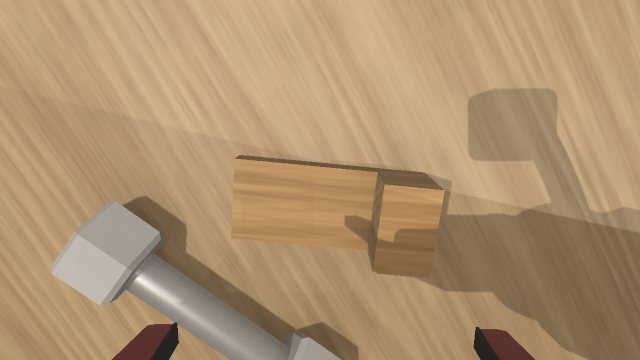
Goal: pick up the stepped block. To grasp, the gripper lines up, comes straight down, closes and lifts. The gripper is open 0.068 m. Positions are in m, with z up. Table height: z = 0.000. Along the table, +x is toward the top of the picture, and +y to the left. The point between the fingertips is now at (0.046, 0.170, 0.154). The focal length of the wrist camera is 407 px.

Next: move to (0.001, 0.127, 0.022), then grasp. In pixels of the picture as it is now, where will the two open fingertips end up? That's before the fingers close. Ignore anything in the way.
(341, 266) and (461, 267)

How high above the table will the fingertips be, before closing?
0.022 m

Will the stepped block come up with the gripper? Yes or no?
No

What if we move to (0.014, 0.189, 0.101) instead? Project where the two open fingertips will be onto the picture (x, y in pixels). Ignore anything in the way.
(185, 323) and (366, 326)

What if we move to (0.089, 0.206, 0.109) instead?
(104, 124) and (321, 126)
